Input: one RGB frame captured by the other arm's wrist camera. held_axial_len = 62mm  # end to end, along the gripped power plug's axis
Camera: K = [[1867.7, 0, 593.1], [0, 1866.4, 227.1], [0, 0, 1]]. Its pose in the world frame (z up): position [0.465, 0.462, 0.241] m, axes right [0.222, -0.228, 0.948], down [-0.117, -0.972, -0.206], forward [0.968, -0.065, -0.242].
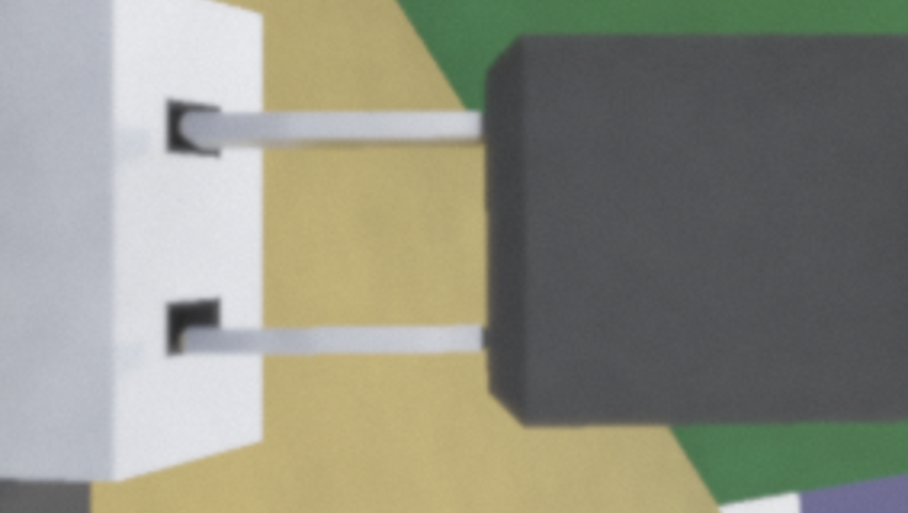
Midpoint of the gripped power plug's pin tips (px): (188, 236)
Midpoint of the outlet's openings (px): (194, 227)
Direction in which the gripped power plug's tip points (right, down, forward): [-1.00, 0.01, -0.07]
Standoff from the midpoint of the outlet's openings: 0.30 cm
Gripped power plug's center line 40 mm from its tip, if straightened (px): (858, 237)
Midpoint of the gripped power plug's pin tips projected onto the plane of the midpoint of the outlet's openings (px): (142, 236)
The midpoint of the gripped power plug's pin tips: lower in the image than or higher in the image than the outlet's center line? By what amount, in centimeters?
Lower, 0.06 cm
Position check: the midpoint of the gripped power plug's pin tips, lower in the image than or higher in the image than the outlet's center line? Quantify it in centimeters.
Lower, 0.06 cm
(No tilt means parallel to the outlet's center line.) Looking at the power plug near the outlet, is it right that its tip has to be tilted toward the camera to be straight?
No
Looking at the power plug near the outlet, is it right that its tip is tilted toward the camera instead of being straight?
Yes
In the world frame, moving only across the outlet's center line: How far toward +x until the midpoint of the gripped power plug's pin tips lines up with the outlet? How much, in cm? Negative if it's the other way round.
0.73
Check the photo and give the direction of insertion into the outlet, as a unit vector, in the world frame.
[0.00, 0.21, -0.98]
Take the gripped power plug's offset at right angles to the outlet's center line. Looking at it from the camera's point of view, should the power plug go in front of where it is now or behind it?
behind
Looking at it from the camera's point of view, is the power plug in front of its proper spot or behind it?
front
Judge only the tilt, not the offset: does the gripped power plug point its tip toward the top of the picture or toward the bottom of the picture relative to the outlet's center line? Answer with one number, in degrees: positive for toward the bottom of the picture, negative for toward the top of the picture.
1
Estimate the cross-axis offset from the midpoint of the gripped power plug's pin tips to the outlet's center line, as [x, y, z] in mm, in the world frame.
[7.3, -0.3, -0.1]
